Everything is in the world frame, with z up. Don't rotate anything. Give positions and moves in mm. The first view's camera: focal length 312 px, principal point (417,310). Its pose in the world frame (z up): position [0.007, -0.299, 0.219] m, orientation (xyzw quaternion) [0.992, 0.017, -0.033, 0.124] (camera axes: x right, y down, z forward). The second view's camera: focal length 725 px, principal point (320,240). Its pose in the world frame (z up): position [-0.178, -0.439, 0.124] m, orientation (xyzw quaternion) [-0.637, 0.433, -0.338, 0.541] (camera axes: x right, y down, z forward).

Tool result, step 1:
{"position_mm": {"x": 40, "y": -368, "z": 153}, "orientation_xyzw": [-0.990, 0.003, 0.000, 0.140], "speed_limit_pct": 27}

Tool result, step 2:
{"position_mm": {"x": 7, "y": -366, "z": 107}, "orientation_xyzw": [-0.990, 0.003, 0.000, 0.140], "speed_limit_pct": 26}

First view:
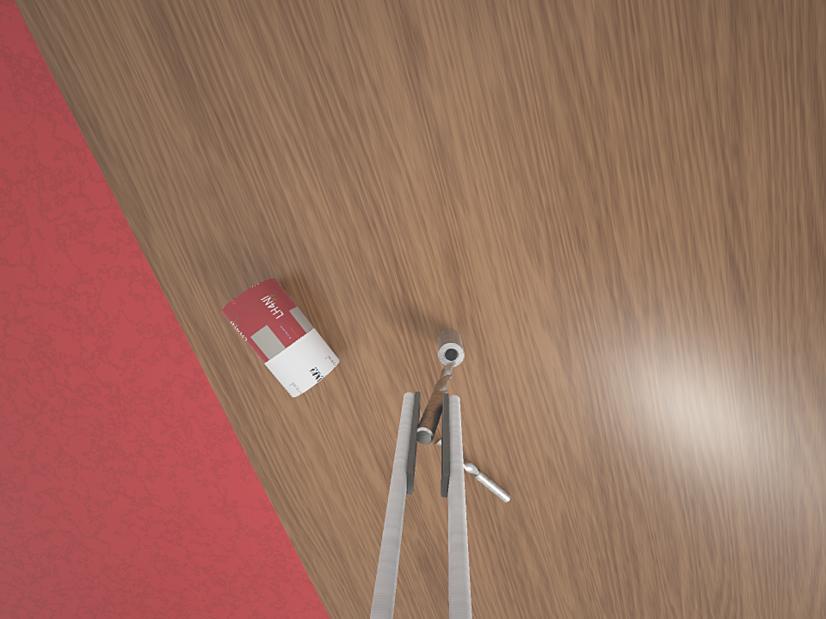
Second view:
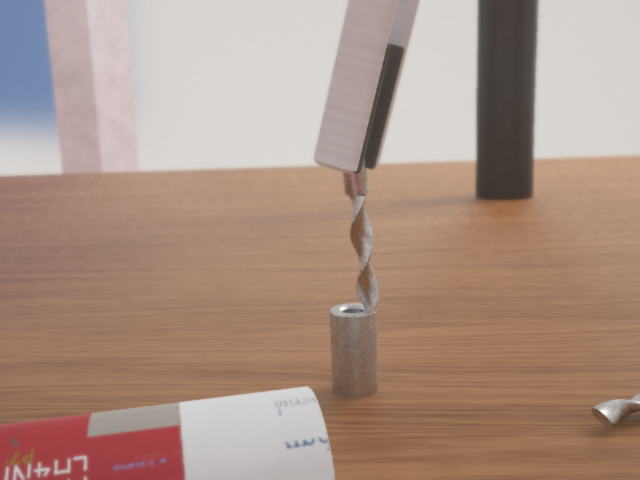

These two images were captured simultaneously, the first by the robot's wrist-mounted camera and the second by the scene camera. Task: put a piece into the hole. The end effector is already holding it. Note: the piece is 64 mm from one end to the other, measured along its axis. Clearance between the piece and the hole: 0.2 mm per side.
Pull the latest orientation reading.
[-0.990, 0.003, 0.000, 0.140]
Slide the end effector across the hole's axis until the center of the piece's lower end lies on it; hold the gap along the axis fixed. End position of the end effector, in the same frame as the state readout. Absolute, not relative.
{"x": 7, "y": -361, "z": 107}
